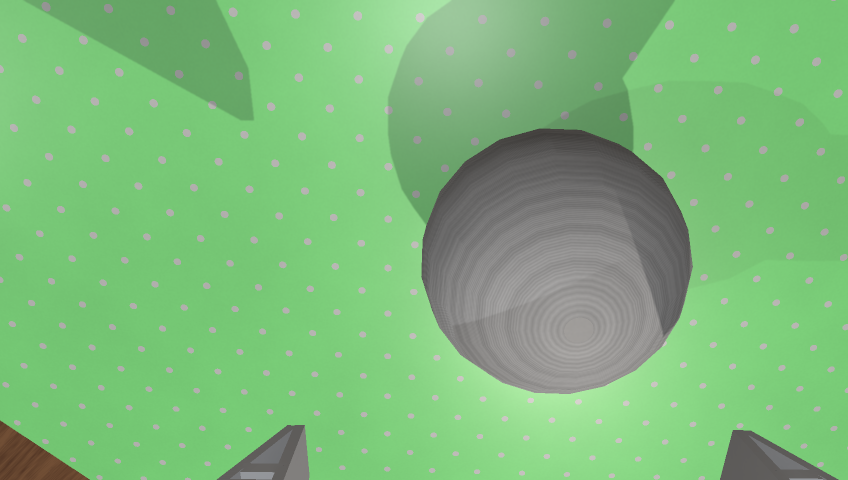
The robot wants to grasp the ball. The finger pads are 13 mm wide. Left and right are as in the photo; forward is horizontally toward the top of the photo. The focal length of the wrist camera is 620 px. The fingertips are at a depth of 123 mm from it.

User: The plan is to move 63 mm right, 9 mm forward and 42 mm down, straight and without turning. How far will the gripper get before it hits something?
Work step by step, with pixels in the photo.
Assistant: Path of the gripper's tip: [515, 453] to [748, 310]
Height above the table: 82 mm to 41 mm
After 43 mm, a finger hits the ball at [480, 338].
Answer: About 43 mm

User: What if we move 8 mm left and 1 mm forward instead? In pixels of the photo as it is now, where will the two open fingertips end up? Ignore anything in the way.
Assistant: [267, 444] and [688, 449]

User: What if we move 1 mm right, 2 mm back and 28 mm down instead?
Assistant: [335, 374] and [679, 377]

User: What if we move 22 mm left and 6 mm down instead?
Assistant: [208, 429] and [607, 433]

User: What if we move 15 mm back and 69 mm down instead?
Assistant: [351, 328] and [620, 331]

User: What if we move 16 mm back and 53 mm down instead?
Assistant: [345, 361] and [634, 364]

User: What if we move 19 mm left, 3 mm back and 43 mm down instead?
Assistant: [266, 342] and [581, 345]

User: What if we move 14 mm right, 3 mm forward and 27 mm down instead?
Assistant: [385, 361] and [738, 364]
